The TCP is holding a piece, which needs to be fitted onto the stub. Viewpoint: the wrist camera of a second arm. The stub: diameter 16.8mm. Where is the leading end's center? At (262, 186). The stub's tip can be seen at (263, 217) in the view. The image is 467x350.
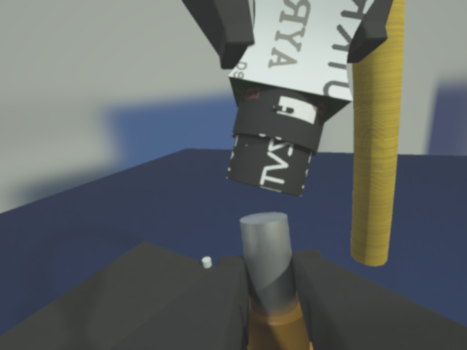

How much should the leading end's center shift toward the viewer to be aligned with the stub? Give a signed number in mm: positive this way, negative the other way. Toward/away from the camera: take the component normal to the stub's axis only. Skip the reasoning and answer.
2.6

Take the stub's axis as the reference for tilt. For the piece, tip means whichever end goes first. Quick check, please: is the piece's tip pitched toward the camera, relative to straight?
Yes

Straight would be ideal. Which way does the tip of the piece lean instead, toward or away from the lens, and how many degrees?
Toward the lens, 3°

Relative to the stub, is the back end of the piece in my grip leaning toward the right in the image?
Yes

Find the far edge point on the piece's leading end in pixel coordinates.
(261, 185)

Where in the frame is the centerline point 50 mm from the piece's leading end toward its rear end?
(295, 53)

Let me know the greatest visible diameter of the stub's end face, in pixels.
47 px

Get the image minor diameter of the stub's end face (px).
10 px

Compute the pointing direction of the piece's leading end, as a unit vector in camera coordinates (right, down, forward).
[-0.23, 0.97, 0.01]

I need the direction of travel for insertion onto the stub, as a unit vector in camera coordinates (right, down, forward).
[0.13, 0.99, 0.03]

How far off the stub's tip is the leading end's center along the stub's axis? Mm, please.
10.7 mm

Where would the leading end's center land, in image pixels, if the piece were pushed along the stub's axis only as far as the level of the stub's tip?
(266, 215)
